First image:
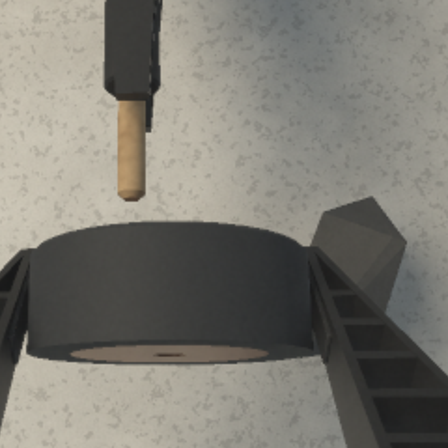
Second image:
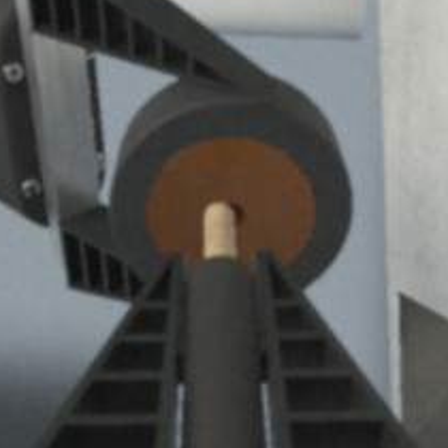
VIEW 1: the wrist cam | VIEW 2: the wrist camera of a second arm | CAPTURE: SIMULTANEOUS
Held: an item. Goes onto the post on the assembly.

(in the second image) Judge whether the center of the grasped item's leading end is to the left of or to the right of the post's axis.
right
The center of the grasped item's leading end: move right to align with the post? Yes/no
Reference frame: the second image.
no
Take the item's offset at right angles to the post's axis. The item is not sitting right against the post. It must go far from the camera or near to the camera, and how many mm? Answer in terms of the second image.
Near to the camera, by 7.3 mm.
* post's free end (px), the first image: [131, 199]
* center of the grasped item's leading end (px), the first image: [168, 257]
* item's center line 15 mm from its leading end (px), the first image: [168, 333]
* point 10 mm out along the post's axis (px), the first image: [131, 248]
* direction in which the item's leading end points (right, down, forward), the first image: [0.00, -0.97, 0.25]
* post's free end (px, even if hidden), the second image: [219, 212]
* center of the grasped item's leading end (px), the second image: [230, 215]
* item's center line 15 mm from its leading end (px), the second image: [229, 183]
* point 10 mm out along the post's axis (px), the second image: [218, 189]
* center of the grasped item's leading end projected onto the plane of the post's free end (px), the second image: [232, 242]
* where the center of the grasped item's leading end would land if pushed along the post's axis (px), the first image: [167, 203]
